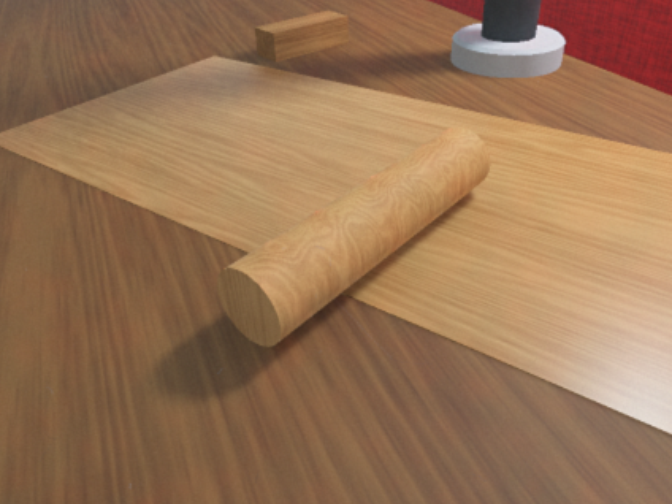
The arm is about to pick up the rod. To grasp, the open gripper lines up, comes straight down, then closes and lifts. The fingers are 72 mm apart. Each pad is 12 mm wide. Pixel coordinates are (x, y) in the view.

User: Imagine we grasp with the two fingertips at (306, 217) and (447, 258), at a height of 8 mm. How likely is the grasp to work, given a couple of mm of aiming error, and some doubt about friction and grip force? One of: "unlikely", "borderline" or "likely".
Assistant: likely
